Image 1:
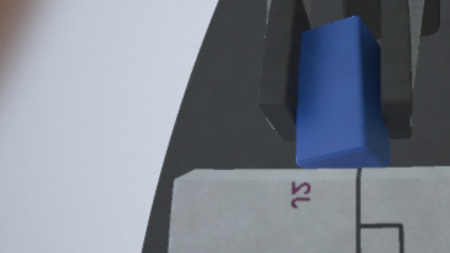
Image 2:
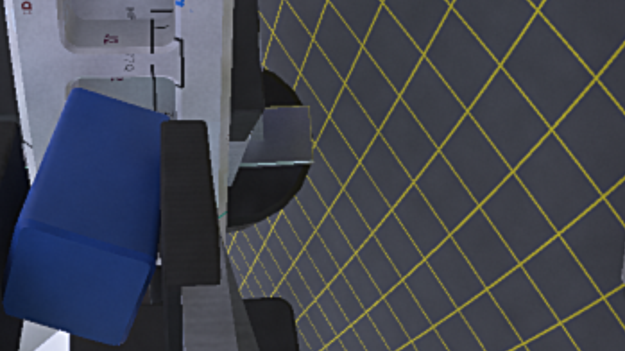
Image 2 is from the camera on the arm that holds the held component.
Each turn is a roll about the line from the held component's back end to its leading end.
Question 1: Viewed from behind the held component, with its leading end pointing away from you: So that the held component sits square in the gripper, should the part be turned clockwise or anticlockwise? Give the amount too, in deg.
19° anticlockwise

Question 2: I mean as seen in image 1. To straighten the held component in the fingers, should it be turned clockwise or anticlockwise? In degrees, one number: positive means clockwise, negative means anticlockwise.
19

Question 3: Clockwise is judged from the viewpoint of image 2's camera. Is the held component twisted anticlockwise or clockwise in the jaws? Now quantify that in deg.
19° clockwise
